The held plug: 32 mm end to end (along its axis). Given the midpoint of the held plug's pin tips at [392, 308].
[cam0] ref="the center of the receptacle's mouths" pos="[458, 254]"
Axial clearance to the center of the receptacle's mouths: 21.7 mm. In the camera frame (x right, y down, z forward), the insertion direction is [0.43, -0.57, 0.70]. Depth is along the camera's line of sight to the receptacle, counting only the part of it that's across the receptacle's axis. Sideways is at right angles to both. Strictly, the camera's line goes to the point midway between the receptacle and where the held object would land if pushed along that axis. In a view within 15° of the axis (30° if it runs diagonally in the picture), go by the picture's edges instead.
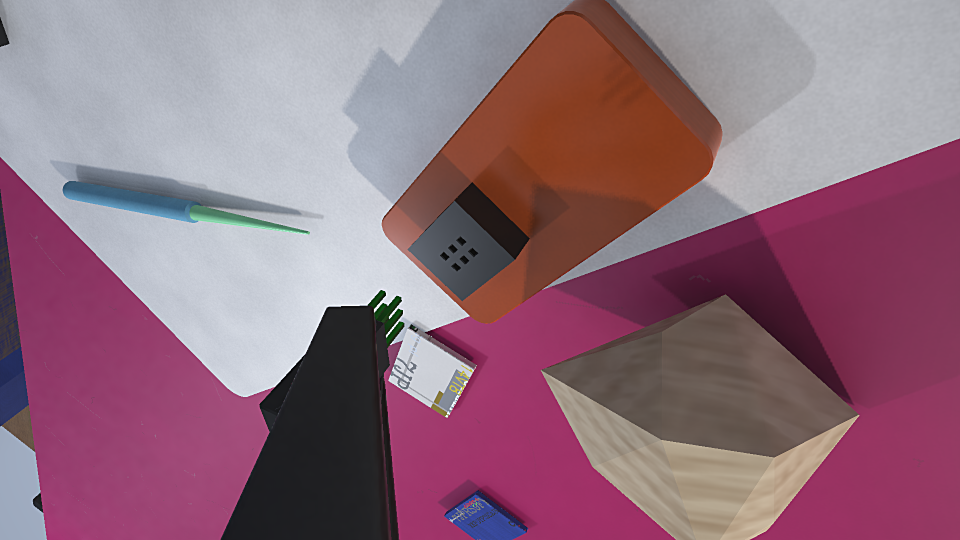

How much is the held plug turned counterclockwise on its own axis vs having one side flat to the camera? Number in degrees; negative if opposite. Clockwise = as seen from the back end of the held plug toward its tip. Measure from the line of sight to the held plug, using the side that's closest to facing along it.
31.0
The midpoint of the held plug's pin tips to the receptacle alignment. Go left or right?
right
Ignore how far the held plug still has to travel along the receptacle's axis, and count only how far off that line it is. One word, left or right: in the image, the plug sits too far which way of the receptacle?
left
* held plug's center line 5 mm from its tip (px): [378, 325]
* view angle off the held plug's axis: 55.5°
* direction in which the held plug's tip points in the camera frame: [0.43, -0.60, 0.67]
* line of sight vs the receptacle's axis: 45.9°
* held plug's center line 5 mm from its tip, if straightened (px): [378, 324]
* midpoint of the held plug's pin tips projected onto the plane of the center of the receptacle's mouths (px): [445, 247]
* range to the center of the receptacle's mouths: 13.0 cm
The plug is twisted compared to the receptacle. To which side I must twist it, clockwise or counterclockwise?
Clockwise
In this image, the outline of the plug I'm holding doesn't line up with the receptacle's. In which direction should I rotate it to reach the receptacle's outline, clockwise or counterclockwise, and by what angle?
Clockwise, 35.8°.
